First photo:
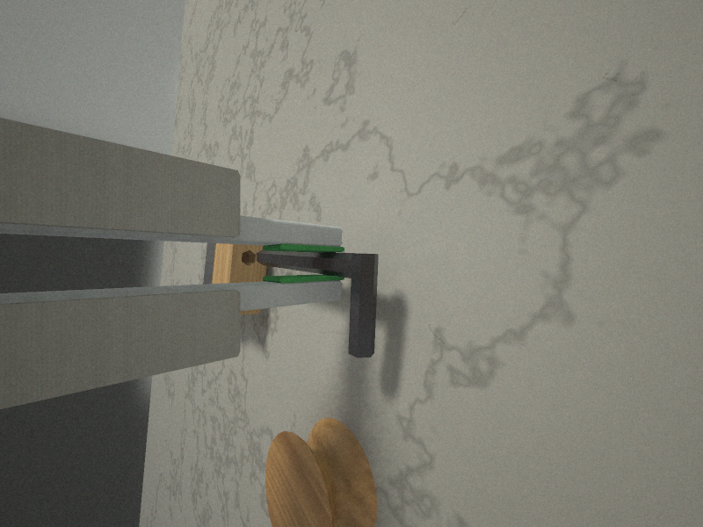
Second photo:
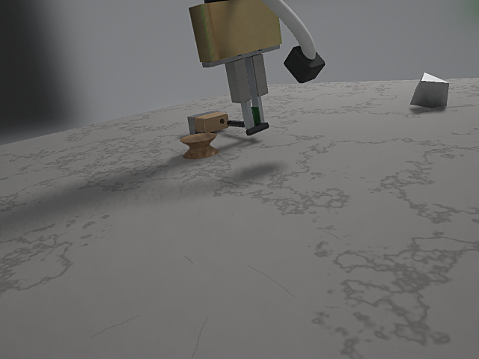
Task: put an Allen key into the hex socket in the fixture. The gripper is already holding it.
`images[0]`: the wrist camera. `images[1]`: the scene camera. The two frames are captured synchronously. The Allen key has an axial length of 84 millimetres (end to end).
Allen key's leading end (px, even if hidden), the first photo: [263, 257]
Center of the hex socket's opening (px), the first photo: [248, 258]
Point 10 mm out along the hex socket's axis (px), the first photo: [256, 258]
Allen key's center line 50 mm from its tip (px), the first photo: [314, 262]
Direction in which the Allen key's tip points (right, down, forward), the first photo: [-0.64, -0.06, 0.76]
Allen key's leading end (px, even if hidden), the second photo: [228, 123]
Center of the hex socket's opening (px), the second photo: [222, 121]
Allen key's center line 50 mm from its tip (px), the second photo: [250, 124]
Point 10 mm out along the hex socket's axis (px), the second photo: [226, 121]
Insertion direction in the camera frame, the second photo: [-0.64, -0.19, 0.75]
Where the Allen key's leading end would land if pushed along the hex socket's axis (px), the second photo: [222, 122]
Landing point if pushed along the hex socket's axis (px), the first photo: [251, 257]
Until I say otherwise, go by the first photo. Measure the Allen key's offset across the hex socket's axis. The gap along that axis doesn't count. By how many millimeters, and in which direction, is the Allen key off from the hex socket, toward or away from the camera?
1.4 mm away from the camera
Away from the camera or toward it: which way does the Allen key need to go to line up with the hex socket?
toward
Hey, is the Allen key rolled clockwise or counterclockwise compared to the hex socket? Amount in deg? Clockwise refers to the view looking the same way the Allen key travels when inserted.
Counterclockwise, 5°
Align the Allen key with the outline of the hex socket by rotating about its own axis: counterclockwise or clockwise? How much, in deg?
Clockwise, 5°
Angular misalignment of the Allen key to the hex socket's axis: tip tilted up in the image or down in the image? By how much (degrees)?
Up, 2°
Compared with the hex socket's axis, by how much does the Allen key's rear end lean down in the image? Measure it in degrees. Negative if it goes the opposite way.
2
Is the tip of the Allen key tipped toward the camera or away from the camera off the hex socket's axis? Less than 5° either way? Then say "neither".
neither
